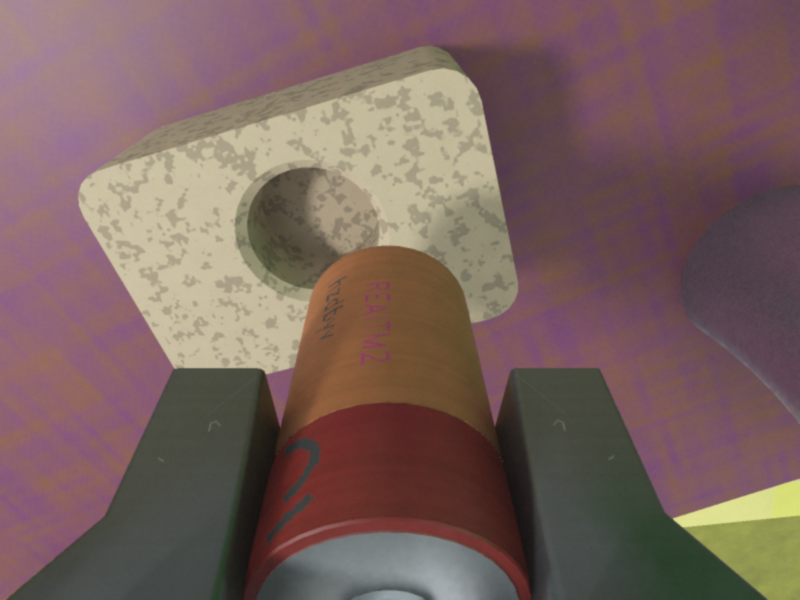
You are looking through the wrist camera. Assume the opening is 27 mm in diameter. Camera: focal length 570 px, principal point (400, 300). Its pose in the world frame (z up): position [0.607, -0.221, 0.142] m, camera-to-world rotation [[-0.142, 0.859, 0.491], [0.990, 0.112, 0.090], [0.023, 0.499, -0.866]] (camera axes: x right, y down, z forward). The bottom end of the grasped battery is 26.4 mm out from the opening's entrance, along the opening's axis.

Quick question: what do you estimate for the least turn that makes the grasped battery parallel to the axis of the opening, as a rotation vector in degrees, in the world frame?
[0, -1, 0]

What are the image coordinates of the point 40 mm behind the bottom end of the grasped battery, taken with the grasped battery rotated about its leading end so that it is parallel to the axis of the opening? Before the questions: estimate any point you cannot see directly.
(389, 518)

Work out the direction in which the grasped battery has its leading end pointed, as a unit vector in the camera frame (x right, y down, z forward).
[-0.02, -0.51, 0.86]

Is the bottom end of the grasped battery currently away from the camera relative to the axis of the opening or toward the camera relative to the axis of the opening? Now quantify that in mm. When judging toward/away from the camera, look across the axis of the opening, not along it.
away, 0.5 mm

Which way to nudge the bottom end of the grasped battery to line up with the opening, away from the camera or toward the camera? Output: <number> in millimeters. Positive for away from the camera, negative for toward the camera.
-0.5

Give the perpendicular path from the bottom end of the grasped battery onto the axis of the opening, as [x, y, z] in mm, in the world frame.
[-0.8, -15.3, 0.0]

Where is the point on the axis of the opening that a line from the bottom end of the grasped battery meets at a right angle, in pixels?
(294, 301)

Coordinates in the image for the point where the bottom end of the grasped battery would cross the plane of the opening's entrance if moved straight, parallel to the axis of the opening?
(387, 248)

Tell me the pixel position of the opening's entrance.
(312, 235)

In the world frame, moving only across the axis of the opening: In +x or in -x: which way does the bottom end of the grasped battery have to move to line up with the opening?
-x

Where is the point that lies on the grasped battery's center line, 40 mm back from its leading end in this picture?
(387, 522)

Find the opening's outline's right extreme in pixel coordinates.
(378, 245)

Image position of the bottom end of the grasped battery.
(388, 316)

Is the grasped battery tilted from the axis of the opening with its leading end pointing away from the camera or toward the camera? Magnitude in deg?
toward, 1°

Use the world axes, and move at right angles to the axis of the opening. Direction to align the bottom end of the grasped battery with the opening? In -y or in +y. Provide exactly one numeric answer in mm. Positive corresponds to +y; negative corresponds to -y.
-15.3
